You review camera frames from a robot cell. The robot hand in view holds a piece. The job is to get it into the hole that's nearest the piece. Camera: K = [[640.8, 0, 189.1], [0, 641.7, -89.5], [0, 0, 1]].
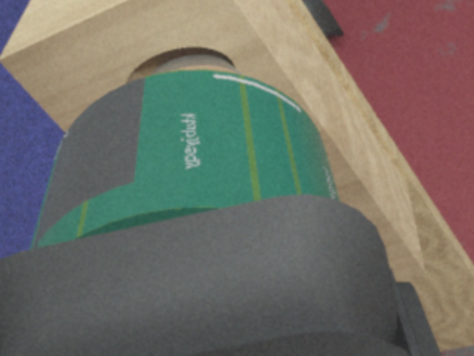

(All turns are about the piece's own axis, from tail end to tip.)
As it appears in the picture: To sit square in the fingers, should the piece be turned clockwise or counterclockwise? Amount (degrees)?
clockwise, 15°
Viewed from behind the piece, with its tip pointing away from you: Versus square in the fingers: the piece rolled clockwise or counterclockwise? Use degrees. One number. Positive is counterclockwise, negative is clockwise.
15
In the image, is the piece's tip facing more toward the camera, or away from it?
away
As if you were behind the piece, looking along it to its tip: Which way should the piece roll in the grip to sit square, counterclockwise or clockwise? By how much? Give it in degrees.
clockwise, 15°
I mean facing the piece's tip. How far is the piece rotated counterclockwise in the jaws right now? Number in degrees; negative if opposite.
-15
